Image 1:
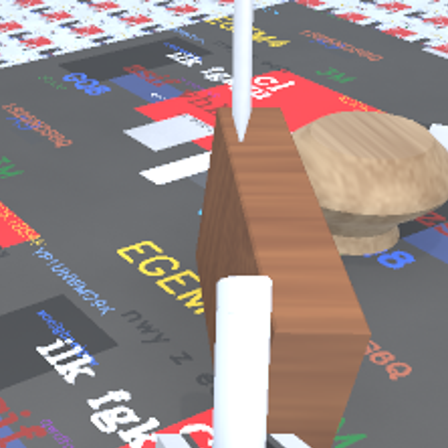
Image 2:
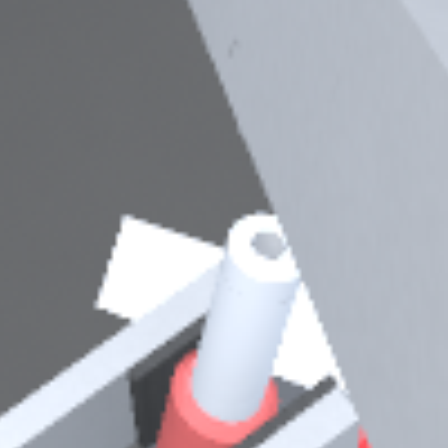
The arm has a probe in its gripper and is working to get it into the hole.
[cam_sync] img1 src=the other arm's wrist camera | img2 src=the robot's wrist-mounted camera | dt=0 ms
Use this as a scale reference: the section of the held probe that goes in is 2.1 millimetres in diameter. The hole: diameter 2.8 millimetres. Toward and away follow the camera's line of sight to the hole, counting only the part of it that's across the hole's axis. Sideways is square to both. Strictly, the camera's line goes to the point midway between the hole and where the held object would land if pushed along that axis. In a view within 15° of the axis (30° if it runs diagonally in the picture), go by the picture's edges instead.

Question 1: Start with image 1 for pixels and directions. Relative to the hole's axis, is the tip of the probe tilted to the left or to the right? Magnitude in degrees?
Right, 1°

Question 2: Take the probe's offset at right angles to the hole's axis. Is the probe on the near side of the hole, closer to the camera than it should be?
Yes

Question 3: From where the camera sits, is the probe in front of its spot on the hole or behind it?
in front
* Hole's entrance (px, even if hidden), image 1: (244, 278)
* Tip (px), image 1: (241, 141)
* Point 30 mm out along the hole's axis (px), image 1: (253, 15)
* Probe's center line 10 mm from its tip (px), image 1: (242, 46)
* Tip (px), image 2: (243, 134)
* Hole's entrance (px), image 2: (268, 244)
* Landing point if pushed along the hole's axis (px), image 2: (214, 247)
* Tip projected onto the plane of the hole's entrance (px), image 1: (236, 274)

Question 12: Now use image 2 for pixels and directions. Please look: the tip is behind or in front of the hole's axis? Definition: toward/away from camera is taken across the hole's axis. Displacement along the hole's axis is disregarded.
In front
